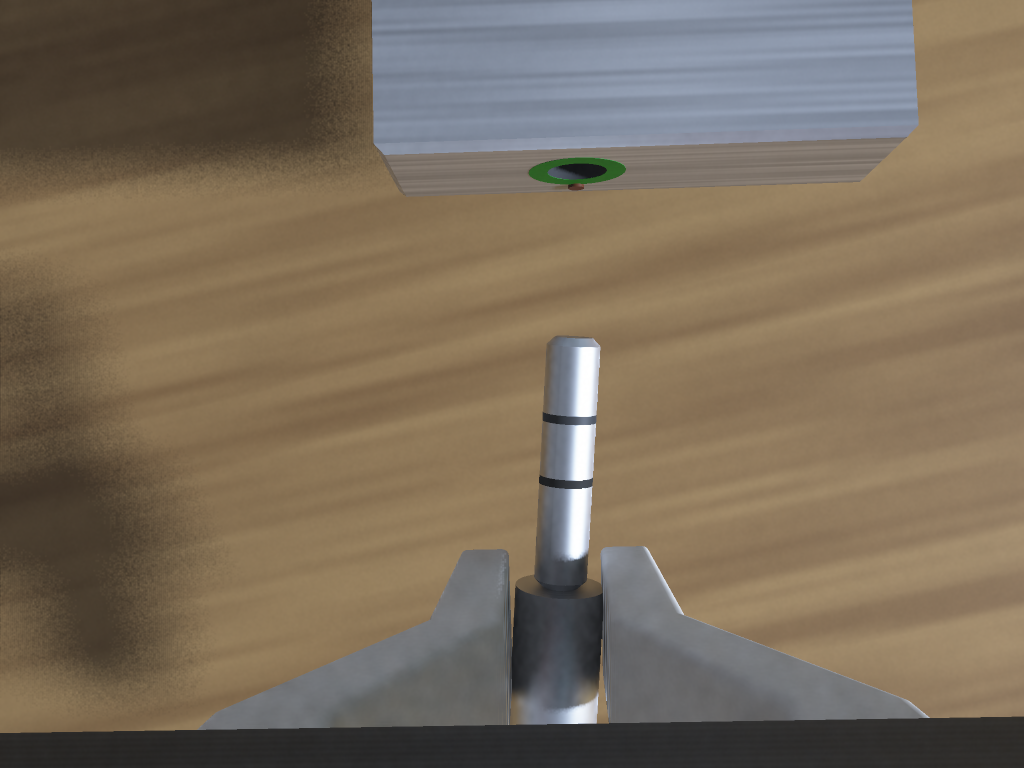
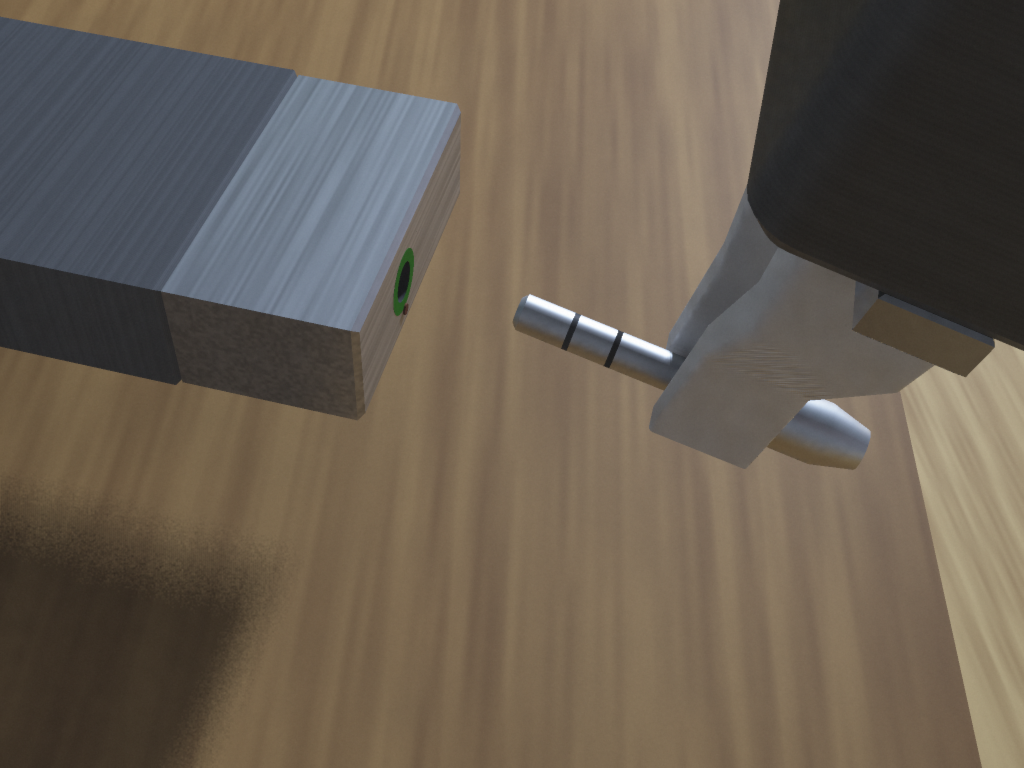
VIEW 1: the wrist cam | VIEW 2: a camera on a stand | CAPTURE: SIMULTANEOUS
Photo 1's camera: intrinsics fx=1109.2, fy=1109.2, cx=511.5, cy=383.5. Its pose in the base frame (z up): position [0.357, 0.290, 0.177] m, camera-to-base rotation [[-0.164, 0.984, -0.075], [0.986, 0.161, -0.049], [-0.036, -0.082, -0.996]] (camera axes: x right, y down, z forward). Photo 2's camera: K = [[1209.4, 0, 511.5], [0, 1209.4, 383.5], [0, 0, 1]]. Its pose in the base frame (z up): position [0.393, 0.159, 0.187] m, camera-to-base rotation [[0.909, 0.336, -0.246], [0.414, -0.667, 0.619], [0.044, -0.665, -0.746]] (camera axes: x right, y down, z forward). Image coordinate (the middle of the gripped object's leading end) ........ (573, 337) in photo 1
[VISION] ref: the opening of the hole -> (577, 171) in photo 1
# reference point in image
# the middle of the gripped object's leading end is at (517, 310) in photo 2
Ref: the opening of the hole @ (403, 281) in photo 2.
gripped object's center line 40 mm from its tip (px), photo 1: (555, 666)
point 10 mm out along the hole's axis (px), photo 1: (579, 254)
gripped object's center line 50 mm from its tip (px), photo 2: (801, 425)
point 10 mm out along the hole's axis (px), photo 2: (461, 293)
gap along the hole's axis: 19.8 mm
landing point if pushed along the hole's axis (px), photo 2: (402, 286)
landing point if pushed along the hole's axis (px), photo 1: (569, 172)

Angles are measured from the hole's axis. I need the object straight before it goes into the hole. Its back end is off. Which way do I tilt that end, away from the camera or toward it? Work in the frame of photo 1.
Toward the camera.

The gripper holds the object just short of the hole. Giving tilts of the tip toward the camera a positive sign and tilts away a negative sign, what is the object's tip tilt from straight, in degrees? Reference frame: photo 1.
+10°

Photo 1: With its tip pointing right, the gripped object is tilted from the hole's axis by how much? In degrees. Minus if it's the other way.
+5

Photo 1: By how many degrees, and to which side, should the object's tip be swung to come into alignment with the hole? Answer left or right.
5 degrees, left

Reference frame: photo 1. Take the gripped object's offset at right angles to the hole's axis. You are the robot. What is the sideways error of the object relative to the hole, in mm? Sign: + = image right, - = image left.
-0.9 mm

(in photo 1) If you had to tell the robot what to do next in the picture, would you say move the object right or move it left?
I'd say move it right.

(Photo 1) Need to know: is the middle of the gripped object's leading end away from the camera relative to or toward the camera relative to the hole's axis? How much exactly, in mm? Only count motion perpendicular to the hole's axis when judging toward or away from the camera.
away, 0.2 mm

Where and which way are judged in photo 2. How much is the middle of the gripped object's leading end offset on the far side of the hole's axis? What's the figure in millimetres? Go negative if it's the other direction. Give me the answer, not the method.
-0.5
